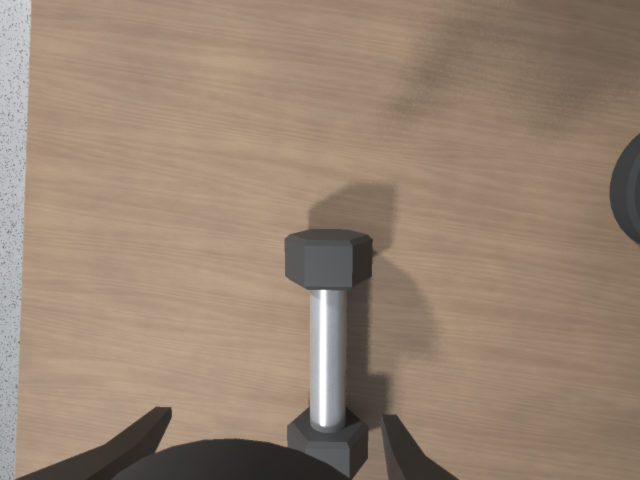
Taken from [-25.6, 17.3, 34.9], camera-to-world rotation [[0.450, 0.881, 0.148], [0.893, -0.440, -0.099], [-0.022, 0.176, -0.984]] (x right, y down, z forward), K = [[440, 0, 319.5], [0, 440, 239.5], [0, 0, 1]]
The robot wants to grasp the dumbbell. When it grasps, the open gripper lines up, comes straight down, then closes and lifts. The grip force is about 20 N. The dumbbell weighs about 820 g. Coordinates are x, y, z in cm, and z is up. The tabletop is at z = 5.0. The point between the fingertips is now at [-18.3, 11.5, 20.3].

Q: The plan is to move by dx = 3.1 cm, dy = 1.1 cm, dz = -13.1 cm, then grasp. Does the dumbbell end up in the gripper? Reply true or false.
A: true

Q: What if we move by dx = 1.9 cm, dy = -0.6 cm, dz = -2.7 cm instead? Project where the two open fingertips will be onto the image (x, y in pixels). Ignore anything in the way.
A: [203, 417] and [380, 423]

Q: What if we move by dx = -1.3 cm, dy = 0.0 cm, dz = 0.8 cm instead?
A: [144, 393] and [366, 400]

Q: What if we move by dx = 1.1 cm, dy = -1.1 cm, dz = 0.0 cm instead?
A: [160, 449] and [365, 456]

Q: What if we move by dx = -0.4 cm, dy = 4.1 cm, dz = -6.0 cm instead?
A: [284, 302] and [440, 307]
